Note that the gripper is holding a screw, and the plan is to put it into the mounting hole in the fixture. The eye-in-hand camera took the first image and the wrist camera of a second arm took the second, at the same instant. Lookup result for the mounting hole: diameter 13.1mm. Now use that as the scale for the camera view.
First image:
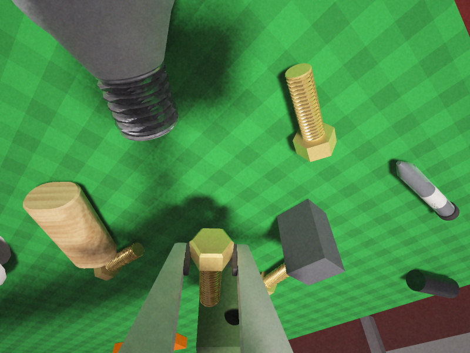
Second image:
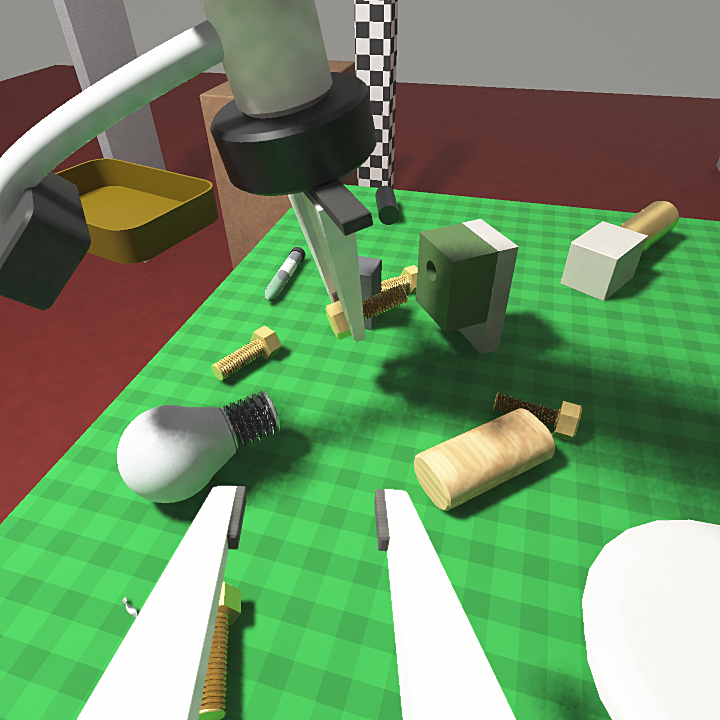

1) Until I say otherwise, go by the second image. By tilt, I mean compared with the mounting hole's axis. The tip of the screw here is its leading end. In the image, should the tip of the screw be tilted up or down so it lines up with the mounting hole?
down
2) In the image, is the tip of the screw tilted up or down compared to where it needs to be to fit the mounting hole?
up
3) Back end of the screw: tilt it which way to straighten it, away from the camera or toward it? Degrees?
Toward the camera, 7.0°
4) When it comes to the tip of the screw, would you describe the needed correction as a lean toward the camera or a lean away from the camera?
Away
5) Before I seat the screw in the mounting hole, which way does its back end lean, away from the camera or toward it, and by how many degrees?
Away from the camera, by 7.0 degrees.
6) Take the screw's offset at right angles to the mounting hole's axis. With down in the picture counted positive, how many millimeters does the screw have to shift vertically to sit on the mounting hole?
-9.3 mm
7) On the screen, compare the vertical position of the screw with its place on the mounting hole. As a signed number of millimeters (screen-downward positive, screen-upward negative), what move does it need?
-9.3 mm
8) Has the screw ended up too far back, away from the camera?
No
